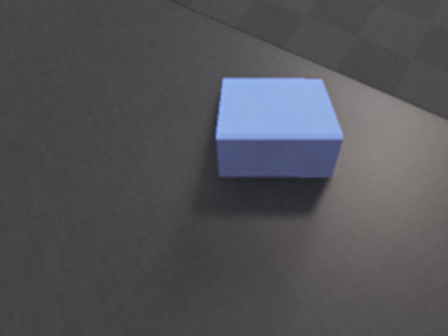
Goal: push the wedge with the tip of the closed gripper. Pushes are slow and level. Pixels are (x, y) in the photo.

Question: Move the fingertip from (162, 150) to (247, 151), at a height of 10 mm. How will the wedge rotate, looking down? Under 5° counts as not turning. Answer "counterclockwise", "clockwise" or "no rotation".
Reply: counterclockwise
